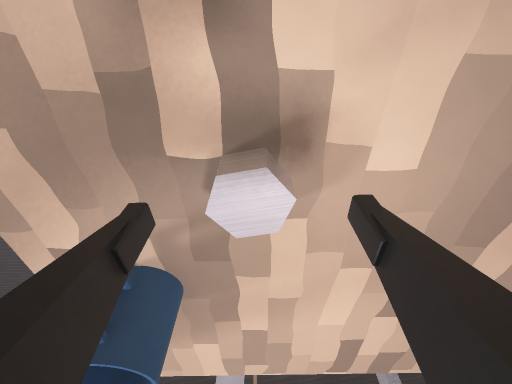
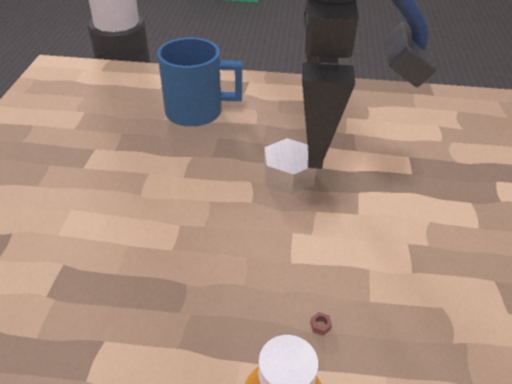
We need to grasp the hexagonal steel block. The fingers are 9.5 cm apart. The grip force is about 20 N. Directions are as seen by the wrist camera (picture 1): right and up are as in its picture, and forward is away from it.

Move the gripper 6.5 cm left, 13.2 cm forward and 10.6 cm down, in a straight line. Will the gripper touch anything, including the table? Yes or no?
Yes

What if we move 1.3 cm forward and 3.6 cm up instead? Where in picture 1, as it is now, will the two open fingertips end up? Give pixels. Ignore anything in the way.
[163, 145] and [339, 138]

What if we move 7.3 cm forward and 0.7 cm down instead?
[193, 214] and [311, 210]

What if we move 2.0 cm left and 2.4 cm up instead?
[110, 163] and [307, 156]

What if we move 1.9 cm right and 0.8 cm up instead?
[191, 198] and [389, 190]

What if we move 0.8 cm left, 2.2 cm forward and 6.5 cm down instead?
[155, 322] and [319, 318]

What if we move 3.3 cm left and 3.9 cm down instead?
[85, 294] and [281, 288]

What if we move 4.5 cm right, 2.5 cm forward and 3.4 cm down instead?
[246, 266] and [407, 261]

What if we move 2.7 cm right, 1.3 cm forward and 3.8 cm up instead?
[214, 141] and [389, 134]
